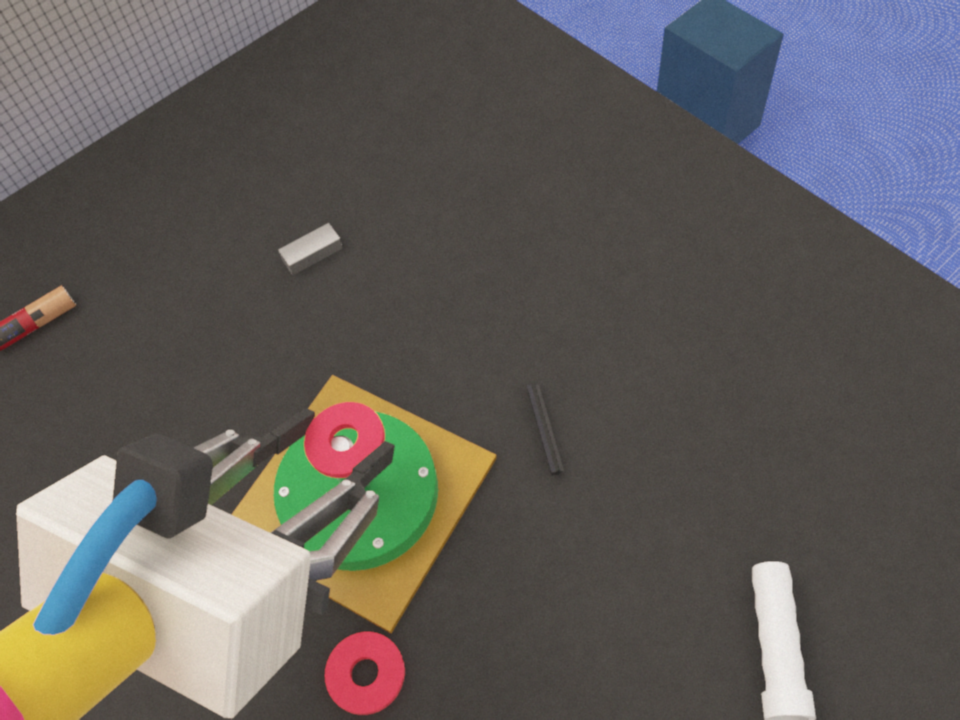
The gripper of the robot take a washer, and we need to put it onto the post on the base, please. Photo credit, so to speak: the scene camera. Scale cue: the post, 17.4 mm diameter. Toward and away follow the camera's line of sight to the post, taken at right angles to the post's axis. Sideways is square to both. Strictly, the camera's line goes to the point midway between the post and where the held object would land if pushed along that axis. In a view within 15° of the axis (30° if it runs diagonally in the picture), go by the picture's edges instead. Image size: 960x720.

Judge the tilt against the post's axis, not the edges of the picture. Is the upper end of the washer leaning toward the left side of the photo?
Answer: Yes

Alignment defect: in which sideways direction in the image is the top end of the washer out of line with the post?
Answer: Left

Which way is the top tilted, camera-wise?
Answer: Away from the camera.

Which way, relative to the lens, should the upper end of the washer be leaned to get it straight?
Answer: Toward the lens

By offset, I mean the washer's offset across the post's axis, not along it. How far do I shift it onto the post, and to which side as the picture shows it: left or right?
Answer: 6 mm to the left

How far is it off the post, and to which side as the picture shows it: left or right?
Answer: 6 mm to the right

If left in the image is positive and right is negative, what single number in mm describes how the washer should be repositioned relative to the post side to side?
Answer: +6 mm
